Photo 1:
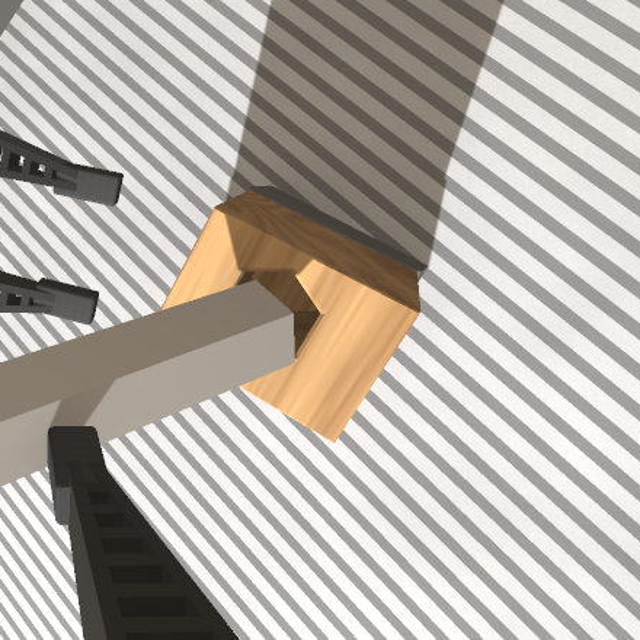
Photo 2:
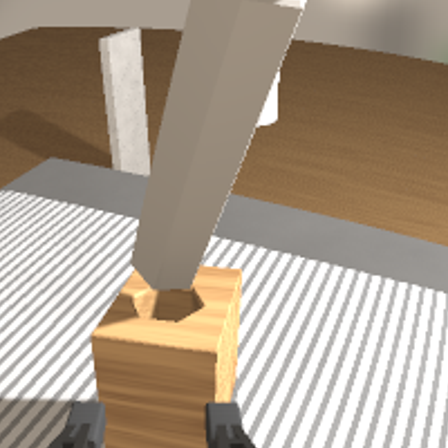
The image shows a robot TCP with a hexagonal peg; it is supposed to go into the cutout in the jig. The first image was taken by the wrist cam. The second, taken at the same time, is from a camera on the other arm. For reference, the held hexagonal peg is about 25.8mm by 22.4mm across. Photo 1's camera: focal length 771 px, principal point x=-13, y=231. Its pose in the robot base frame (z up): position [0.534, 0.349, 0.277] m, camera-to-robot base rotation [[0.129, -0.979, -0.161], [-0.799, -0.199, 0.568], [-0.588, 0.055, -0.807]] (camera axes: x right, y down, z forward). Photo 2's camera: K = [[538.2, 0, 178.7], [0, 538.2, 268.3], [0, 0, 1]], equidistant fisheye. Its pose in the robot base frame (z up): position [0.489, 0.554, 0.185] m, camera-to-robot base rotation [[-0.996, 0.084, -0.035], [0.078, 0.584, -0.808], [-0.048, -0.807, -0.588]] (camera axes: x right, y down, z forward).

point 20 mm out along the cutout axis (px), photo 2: x=165, y=251
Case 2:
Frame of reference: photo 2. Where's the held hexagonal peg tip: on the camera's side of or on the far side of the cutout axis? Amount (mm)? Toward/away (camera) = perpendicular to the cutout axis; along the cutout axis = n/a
0.2 mm to the far side
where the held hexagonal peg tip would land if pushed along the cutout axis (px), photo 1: x=268, y=313
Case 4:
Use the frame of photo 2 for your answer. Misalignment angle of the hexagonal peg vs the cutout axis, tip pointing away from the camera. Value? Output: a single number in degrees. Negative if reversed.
29
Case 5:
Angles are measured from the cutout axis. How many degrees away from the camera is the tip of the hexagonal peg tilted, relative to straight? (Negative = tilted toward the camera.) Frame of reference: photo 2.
29°
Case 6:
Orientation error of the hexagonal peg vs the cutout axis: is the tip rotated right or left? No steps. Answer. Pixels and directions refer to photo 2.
left
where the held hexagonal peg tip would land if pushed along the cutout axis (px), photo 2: x=167, y=301
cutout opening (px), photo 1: x=268, y=313
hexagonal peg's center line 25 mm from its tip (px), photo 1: x=191, y=352
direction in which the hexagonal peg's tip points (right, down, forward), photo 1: [0.85, -0.19, 0.50]
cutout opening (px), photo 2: x=166, y=301
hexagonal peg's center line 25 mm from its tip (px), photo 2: x=180, y=219
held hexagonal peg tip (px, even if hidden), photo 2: x=166, y=263
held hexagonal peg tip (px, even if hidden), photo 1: x=259, y=326
